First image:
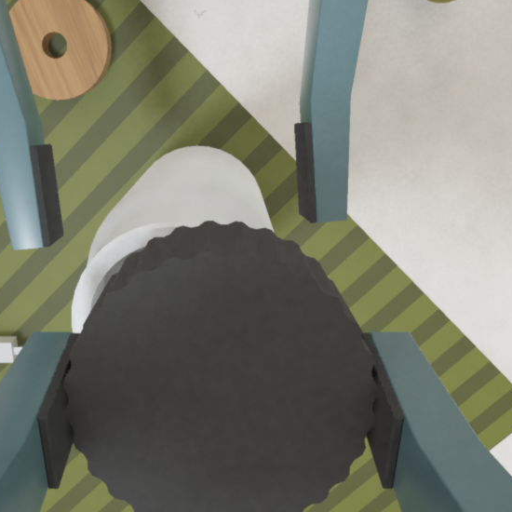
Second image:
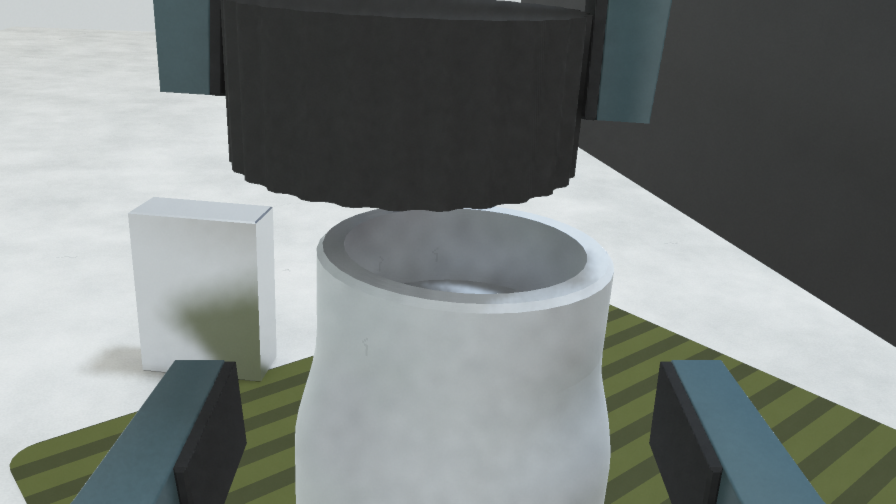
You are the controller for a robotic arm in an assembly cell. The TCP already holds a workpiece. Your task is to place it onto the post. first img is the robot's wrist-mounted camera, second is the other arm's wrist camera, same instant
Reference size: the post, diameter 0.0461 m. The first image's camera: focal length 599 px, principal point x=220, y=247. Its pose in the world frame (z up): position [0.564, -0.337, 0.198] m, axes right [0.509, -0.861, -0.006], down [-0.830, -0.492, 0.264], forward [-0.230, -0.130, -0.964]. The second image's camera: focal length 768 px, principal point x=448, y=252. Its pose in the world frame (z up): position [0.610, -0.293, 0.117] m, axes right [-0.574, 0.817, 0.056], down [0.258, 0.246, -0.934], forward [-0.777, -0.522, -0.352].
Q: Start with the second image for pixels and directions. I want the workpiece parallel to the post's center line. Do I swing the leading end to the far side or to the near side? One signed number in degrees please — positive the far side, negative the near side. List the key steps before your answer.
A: If it were straight, the workpiece would be seen about 76° from end-on
It's seen about 76° from end-on
Its rear end leans 76 - 76 = 0°
=> 0
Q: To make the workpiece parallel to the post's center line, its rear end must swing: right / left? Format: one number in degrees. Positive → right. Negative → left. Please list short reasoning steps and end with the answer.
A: Leading end at x=404, y=158
20 mm back along its center line: x=408, y=19
If it were straight, that would be at x=409, y=19
The difference has a component of 1.1 px left
At about 7.14 px/mm, that's 1.1 / 7.14 = 0.2 mm
Its rear end leans asin(0.2 / 20) = 1° that way, so its leading end points right
=> 1
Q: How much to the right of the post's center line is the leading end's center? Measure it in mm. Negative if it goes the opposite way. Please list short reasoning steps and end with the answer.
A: Leading end at x=404, y=158, post at x=465, y=244
Gap along the axis ≈ 13.4 mm
Pushed straight on, it lands at x=401, y=242
Its miss has a component of 64.1 px left
Scale that way ≈ 6.41 px/mm
Offset = 64.1 / 6.41 = 10.0 mm
=> -10.0
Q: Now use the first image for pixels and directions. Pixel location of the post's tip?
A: x=175, y=325
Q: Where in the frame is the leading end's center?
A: x=220, y=345
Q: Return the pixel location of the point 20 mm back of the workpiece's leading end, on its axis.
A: x=220, y=396
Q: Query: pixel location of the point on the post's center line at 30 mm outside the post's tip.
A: x=161, y=393
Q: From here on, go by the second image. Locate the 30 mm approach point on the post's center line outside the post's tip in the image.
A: x=479, y=47
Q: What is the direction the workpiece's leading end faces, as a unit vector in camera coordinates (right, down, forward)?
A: [-0.05, 0.93, 0.36]
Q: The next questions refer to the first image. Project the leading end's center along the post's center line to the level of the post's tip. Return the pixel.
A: x=220, y=319
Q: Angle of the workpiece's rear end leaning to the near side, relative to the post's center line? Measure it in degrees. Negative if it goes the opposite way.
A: 1
